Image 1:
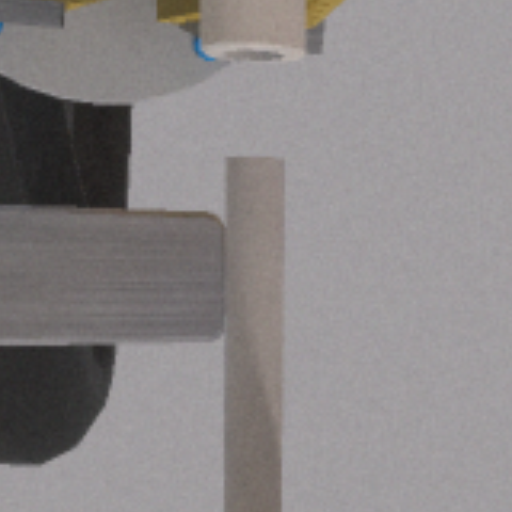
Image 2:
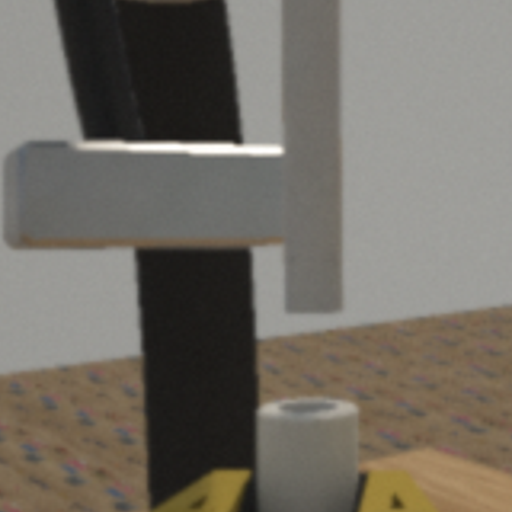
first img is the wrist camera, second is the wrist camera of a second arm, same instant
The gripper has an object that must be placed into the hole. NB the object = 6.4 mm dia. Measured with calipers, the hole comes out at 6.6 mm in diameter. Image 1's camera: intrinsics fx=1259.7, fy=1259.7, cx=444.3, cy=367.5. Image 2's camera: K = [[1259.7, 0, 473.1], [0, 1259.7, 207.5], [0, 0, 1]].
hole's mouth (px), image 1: (253, 55)
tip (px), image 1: (255, 159)
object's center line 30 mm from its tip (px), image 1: (253, 432)
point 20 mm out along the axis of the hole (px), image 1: (252, 243)
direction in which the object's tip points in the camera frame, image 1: [0.02, -1.00, -0.07]
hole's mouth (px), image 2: (308, 406)
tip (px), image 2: (314, 311)
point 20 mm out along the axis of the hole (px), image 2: (307, 227)
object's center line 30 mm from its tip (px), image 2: (311, 37)
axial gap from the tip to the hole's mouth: 10.8 mm
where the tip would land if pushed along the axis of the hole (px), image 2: (314, 409)
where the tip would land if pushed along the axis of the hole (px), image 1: (256, 58)
